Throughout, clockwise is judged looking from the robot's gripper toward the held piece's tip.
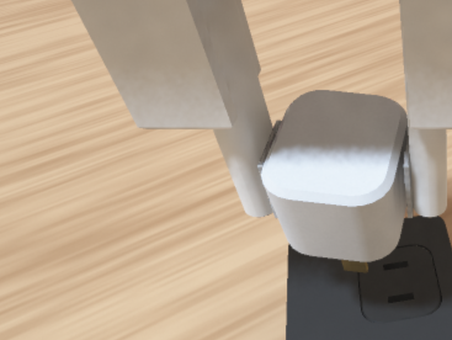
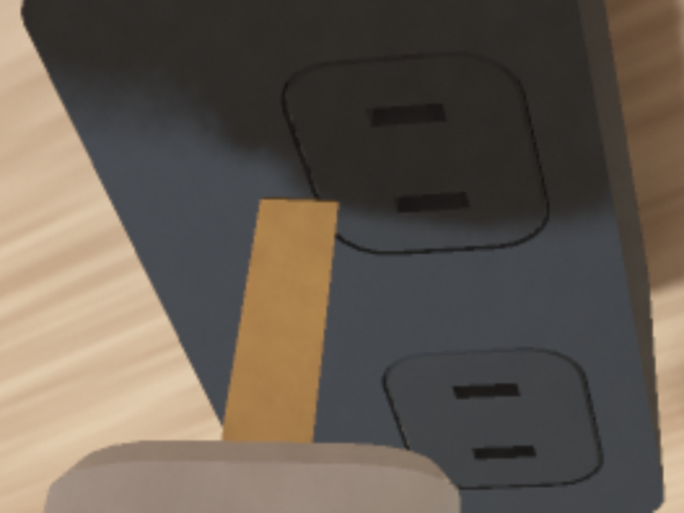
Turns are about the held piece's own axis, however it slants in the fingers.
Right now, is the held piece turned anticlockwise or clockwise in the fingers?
Clockwise
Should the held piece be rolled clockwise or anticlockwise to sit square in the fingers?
Anticlockwise
